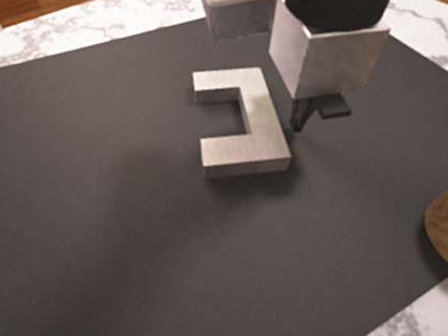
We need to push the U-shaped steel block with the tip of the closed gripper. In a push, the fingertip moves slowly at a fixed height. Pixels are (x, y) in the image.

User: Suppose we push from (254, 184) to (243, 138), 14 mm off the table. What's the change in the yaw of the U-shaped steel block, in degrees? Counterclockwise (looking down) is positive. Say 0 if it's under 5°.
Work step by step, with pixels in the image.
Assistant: In the image, it goes mostly up.
The center of mass is at (242, 115).
The push's line passes through the center of mass.
Pushing up, through the center of mass, slides it with almost no turn.
Answer: 0
